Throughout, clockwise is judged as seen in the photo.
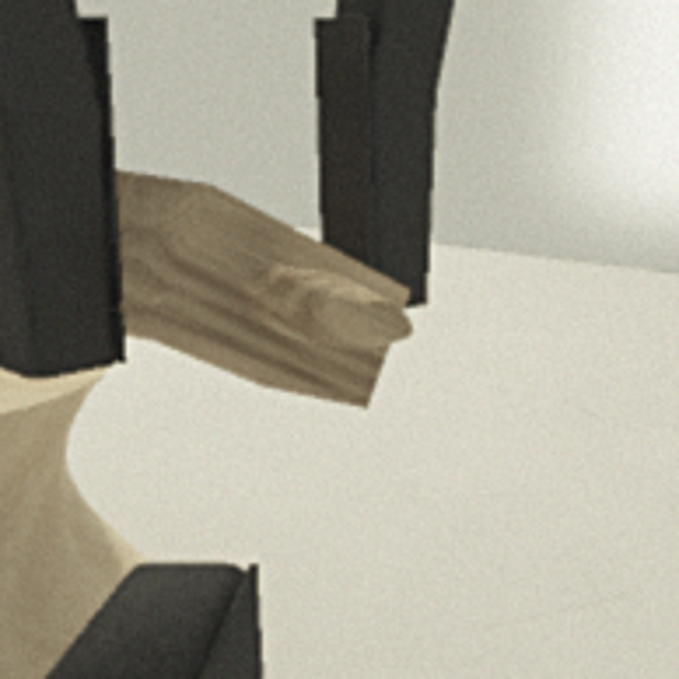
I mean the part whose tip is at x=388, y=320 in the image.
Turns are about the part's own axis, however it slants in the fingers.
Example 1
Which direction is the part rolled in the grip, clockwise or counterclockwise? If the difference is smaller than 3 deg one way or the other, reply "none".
Clockwise
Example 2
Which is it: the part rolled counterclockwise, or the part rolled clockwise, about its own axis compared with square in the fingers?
Clockwise
